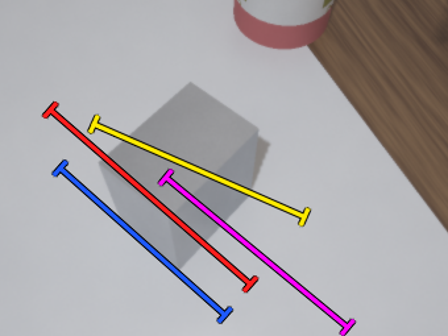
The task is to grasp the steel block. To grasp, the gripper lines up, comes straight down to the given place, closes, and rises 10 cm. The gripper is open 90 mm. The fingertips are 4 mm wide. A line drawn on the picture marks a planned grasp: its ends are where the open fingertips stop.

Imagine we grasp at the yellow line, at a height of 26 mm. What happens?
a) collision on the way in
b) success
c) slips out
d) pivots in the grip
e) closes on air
b
